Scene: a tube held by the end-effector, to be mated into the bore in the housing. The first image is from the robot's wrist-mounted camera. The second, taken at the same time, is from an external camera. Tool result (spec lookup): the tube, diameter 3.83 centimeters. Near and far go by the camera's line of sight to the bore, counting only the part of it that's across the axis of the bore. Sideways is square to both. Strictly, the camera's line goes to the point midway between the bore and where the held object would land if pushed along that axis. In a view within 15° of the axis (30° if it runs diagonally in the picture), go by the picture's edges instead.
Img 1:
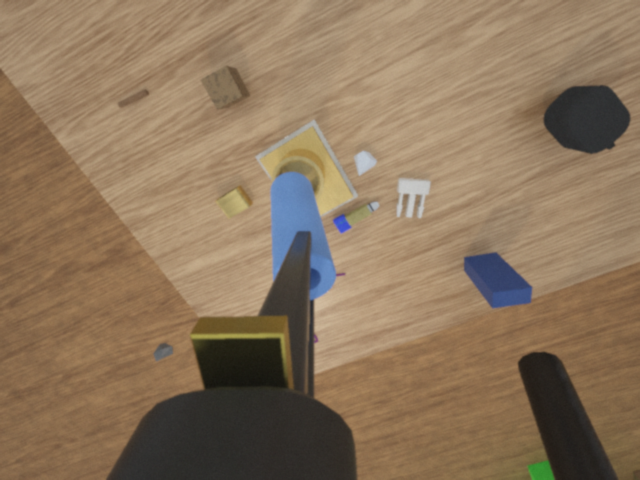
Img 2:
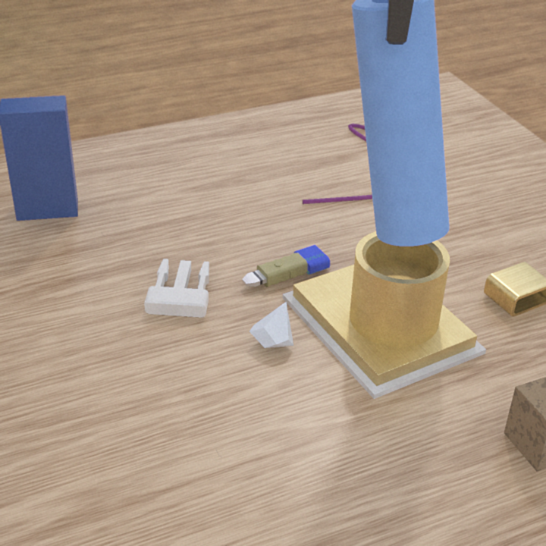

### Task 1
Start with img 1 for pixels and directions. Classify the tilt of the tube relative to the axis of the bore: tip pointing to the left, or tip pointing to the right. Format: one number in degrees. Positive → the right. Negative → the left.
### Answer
-13
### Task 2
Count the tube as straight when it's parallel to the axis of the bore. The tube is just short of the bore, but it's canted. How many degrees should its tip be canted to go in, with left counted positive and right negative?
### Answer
-13°
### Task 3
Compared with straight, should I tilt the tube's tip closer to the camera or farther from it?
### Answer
Farther from the camera.
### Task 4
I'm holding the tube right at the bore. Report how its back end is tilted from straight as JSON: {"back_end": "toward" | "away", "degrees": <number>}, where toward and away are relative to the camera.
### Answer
{"back_end": "away", "degrees": 5}
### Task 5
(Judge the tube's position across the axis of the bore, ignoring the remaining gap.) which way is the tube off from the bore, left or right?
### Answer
left
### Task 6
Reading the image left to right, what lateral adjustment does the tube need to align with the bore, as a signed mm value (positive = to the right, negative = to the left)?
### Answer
+2.0 mm
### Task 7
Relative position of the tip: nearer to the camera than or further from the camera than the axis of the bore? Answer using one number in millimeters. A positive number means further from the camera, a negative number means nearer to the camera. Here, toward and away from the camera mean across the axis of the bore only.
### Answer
6.3
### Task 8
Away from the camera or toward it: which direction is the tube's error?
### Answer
Away from the camera.
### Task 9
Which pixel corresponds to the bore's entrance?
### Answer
(297, 182)
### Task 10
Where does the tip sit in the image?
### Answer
(291, 191)
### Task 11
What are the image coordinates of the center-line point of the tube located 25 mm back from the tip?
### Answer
(293, 204)
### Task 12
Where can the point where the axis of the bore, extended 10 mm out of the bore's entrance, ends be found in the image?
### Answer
(296, 185)
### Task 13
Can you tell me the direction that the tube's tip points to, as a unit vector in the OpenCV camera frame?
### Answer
[-0.18, -0.55, 0.82]
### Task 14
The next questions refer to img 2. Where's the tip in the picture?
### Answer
(412, 229)
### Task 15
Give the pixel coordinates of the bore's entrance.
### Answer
(402, 255)
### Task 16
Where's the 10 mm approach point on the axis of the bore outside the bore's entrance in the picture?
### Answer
(404, 239)
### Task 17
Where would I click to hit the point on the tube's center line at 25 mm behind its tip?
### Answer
(408, 186)
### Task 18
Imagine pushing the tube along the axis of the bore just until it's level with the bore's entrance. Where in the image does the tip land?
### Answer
(409, 249)
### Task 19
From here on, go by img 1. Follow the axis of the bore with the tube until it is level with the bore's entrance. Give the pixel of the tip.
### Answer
(293, 187)
